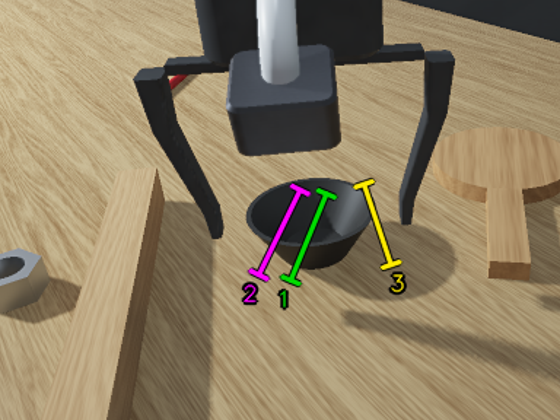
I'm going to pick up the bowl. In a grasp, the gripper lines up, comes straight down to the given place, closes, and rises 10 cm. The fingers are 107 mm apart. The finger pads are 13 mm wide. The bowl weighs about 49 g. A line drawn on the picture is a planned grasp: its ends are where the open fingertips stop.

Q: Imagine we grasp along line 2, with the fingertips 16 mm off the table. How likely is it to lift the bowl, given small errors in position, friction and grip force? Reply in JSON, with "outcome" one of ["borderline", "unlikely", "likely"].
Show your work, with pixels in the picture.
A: Open fingertips: (258, 274) and (300, 190)
Way in: clear.
The fingers overlap it by 17 mm from their tips.
Width at the pads: 79 mm
Once gripped, the pads press on it about 25° from head-on.
Weight: about 49 g
Center of mass: (313, 231), 23 mm horizontally from the middle of where it's gripped
The pads can hold that.
Answer: {"outcome": "likely"}
